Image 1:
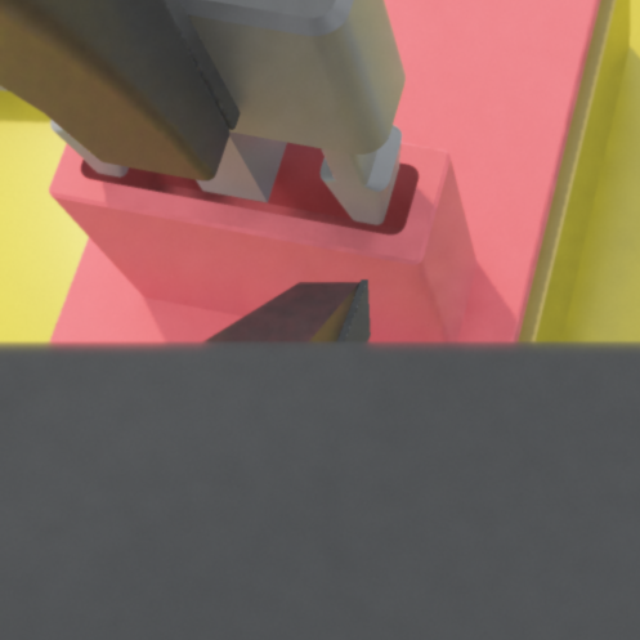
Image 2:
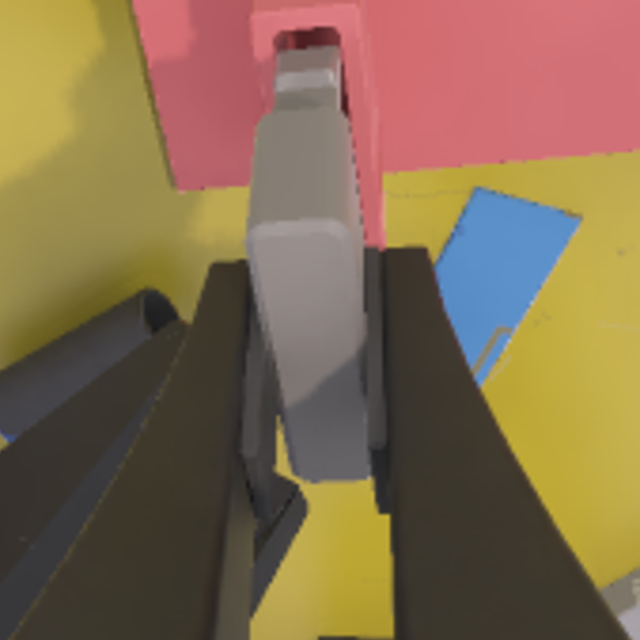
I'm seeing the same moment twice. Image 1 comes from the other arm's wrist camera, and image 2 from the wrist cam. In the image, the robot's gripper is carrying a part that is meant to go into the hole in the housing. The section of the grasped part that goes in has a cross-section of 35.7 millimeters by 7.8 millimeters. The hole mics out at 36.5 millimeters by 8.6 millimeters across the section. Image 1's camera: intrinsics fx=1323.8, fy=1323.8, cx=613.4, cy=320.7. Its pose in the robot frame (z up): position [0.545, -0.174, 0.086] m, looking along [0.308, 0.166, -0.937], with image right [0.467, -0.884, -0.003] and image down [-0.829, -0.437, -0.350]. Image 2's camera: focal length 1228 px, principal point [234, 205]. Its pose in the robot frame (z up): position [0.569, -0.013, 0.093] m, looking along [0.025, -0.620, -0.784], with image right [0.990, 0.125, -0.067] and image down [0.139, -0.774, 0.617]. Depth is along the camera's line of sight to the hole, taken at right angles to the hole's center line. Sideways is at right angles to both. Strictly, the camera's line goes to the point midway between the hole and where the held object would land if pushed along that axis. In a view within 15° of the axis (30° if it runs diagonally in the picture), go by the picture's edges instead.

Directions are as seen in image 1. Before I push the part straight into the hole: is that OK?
Yes. It's lined up and straight, so slide it straight in.
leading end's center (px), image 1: [247, 166]
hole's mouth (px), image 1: [249, 171]
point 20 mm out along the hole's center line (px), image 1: [194, 75]
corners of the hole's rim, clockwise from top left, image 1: [102, 108], [422, 166], [402, 237], [76, 176]
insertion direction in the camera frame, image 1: [0.00, 0.35, 0.94]
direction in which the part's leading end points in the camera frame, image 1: [0.00, 0.35, 0.94]
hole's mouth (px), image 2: [321, 146]
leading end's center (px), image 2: [322, 151]
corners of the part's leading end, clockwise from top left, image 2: [276, 51], [338, 45], [362, 241], [308, 246]
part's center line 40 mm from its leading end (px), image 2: [318, 368]
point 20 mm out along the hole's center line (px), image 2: [320, 242]
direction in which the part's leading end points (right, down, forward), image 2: [0.07, -0.62, 0.78]
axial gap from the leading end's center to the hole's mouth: 1 mm
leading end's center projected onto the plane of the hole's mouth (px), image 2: [322, 146]
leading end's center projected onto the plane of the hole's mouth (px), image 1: [250, 171]
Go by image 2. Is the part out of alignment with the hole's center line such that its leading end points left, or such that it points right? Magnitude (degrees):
0°
